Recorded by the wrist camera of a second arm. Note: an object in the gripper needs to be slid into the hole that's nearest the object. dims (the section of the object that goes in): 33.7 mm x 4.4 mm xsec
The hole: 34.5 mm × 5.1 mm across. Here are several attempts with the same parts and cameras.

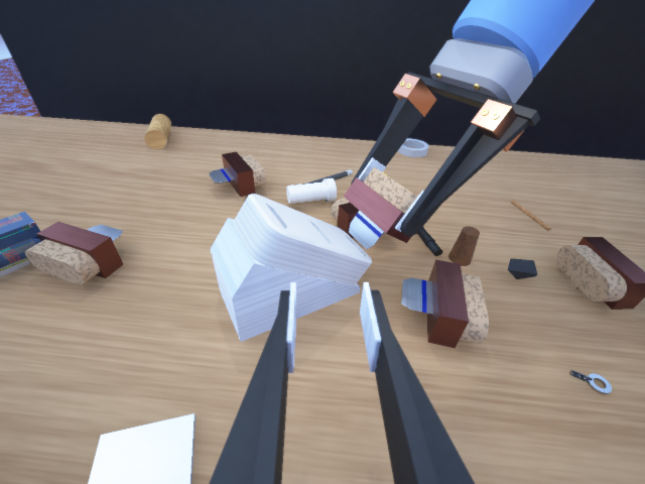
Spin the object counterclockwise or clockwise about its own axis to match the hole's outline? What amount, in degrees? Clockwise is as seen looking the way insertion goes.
0°
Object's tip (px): (358, 241)
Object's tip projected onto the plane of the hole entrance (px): (355, 245)
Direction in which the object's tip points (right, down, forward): [-0.55, 0.79, 0.27]

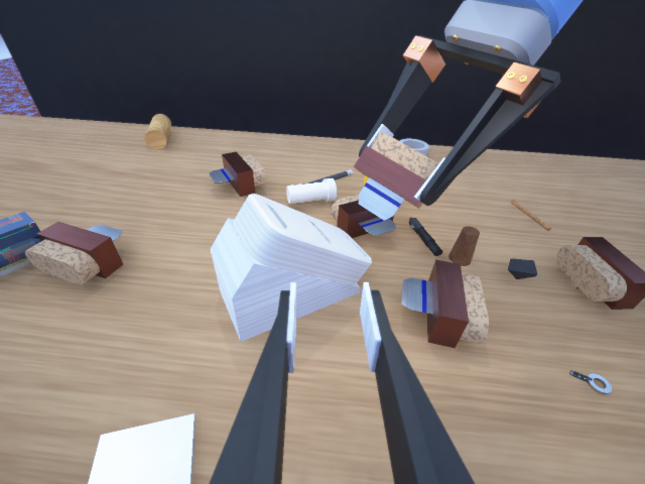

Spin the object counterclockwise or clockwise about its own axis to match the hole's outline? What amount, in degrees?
29° clockwise
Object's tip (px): (371, 212)
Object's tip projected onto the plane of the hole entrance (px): (350, 241)
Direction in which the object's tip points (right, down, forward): [-0.52, 0.83, 0.21]
